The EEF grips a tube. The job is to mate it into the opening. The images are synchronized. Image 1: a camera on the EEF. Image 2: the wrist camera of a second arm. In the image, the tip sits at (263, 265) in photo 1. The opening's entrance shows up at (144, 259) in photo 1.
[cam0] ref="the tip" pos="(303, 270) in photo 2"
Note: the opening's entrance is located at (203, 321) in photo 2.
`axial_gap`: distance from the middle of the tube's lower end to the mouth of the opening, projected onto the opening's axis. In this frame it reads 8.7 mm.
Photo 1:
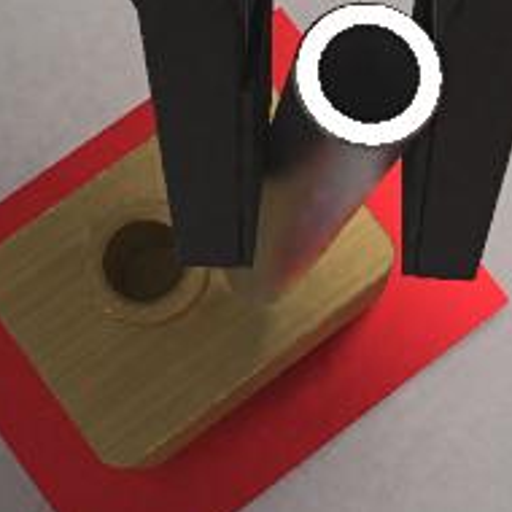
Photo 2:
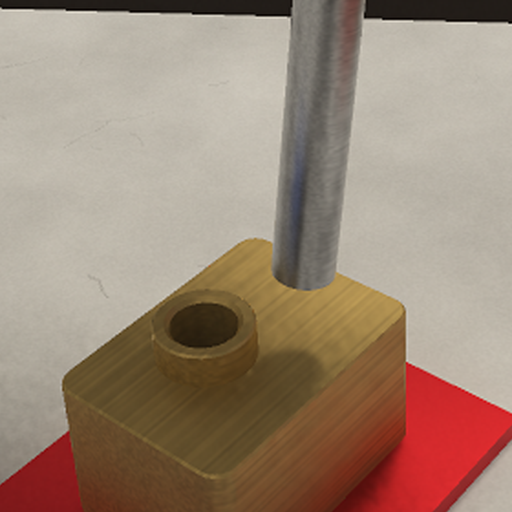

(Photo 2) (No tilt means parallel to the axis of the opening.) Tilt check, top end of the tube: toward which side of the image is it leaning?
Right

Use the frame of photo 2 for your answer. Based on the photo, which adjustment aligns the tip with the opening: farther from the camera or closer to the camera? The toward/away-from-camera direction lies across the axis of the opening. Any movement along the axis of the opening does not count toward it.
closer

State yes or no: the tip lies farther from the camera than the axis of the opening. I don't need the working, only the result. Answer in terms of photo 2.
yes
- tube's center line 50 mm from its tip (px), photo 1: (303, 192)
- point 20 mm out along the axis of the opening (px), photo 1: (124, 234)
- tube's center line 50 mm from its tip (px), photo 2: (328, 3)
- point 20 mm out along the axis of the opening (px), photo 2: (194, 226)
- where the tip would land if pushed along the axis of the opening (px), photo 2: (305, 310)
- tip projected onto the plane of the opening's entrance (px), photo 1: (266, 274)

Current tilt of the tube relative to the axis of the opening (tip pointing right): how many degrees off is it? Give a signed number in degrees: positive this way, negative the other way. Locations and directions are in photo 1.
-6.8

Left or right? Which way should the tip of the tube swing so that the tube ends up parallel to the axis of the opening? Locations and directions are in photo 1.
right
